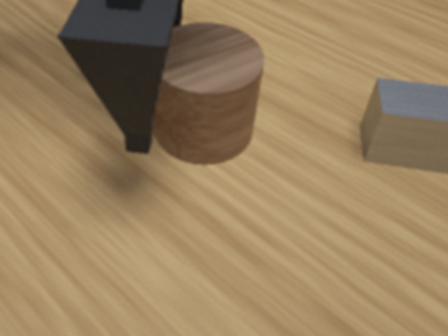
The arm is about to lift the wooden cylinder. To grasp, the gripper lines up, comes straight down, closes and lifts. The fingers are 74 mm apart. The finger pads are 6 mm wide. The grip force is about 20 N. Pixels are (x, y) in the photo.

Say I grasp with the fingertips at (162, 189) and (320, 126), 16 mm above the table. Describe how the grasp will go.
The fingers miss it, and close on air.
